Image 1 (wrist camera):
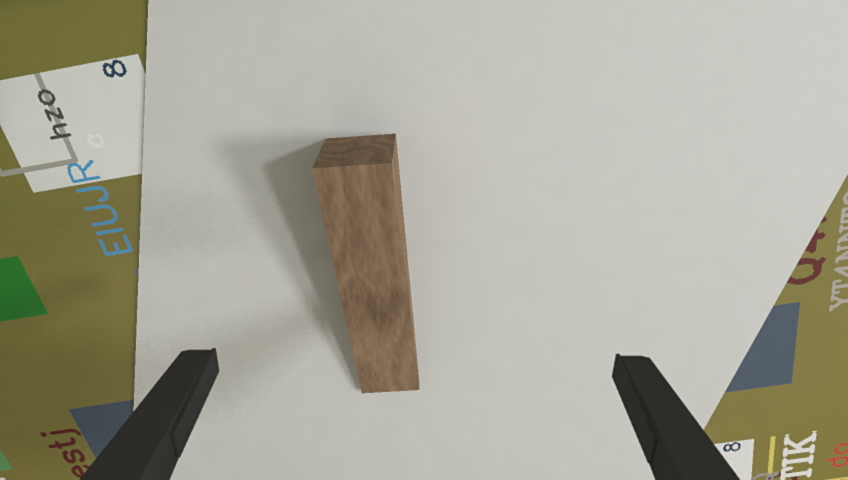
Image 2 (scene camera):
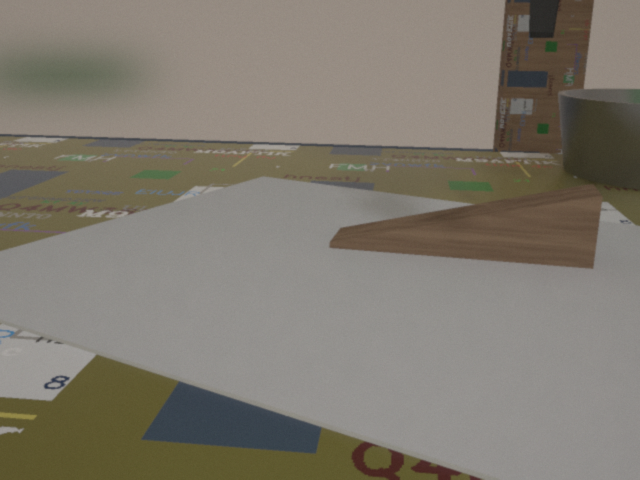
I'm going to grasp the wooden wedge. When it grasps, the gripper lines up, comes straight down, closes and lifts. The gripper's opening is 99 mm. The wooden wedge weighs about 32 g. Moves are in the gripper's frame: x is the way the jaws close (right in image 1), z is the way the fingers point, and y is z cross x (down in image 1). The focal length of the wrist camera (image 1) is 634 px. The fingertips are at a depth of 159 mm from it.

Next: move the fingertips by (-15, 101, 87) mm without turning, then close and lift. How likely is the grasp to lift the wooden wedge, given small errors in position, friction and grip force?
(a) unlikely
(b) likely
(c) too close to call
a
